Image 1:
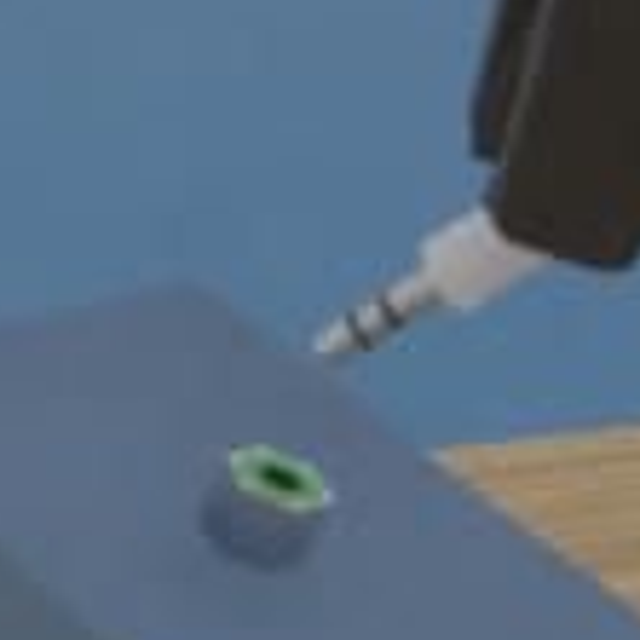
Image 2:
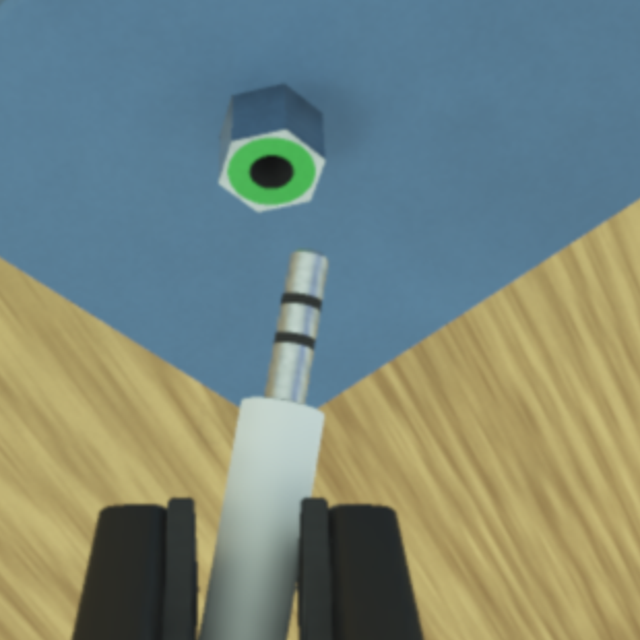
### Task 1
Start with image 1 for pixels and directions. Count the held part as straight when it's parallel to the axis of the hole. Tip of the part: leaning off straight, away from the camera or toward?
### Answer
Away
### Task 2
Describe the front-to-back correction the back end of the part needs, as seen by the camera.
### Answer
Leaning away from the camera
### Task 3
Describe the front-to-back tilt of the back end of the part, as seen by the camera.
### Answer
Leaning toward the camera
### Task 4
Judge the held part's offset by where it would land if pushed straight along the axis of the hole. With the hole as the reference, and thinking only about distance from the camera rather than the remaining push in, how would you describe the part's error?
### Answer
Further from the camera than the target
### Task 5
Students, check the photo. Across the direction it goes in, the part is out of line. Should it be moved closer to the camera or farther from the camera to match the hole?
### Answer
Closer
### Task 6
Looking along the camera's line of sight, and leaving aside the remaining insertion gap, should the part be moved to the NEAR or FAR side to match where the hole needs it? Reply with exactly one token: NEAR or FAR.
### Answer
NEAR
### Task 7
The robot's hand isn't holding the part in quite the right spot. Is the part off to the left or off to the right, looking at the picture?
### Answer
It's off to the left.
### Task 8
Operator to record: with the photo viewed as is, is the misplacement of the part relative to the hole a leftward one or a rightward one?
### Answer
Leftward
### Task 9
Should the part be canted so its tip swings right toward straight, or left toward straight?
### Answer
Right
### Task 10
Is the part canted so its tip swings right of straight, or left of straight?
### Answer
Left
